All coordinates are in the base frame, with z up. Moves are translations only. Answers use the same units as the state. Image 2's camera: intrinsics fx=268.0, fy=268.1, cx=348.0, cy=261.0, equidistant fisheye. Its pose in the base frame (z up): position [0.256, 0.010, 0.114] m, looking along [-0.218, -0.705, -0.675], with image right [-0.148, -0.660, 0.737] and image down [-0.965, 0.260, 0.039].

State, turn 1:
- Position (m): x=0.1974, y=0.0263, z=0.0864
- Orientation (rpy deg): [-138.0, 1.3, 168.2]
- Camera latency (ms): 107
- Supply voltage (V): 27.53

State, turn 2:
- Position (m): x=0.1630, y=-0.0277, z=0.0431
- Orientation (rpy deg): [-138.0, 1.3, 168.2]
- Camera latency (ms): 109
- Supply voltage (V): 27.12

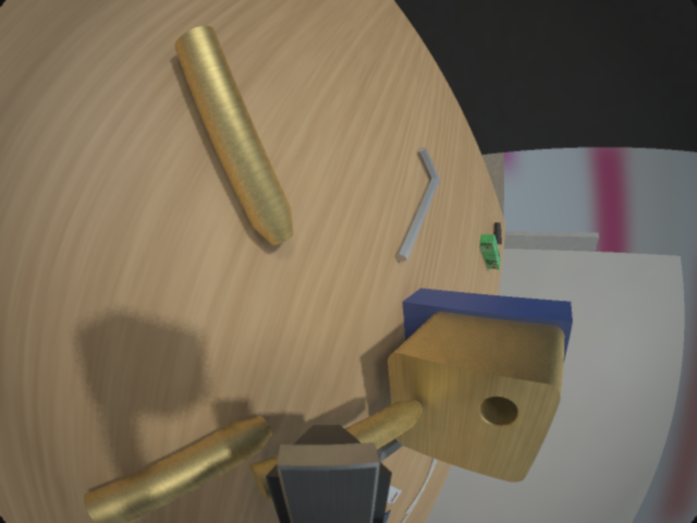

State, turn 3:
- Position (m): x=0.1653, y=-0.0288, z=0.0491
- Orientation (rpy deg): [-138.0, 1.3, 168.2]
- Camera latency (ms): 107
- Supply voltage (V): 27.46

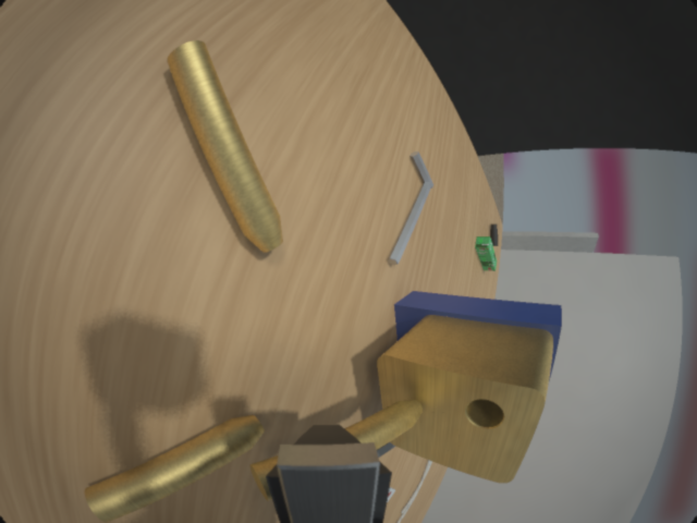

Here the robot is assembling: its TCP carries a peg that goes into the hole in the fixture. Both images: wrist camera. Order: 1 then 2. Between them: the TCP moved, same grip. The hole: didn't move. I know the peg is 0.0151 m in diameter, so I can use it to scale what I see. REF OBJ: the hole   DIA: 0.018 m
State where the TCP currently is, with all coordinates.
x=0.1653, y=-0.0288, z=0.0491

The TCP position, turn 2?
x=0.1630, y=-0.0277, z=0.0431
